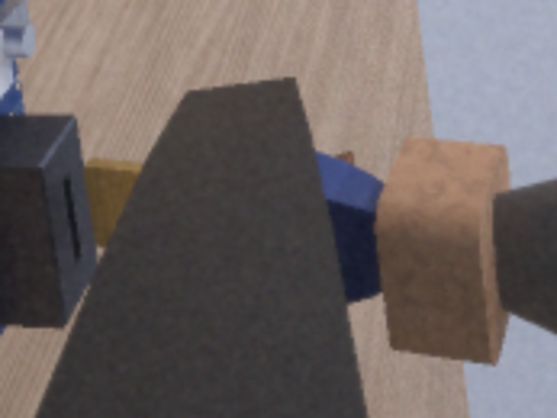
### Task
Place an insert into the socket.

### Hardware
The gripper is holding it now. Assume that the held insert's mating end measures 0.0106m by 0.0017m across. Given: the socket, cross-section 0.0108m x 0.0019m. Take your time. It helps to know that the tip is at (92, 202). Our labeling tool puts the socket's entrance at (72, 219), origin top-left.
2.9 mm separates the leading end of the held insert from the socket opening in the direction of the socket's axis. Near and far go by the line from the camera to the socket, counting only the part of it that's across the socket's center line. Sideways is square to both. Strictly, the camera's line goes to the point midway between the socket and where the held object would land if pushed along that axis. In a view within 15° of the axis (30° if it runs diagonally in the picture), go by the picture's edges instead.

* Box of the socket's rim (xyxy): [62, 172, 81, 266]

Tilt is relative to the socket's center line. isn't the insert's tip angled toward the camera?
no

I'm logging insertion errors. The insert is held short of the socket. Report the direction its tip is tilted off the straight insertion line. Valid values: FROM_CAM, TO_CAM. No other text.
FROM_CAM

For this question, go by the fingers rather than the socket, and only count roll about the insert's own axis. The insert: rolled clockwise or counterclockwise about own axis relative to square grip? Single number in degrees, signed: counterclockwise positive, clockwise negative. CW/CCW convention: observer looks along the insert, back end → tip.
-5
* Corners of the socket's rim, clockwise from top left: (68, 172), (81, 255), (75, 266), (62, 181)

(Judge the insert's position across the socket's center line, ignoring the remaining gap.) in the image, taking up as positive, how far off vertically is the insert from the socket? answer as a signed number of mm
+1.9 mm

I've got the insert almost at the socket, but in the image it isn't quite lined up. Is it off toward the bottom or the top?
top

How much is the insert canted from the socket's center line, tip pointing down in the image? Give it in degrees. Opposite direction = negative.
-5

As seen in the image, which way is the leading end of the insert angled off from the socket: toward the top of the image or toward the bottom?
top
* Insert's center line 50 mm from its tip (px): (525, 255)
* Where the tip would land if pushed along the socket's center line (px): (69, 201)
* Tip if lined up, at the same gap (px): (95, 219)
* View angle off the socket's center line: 68 deg

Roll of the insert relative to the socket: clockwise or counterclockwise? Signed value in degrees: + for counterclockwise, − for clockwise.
2
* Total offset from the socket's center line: 2.3 mm
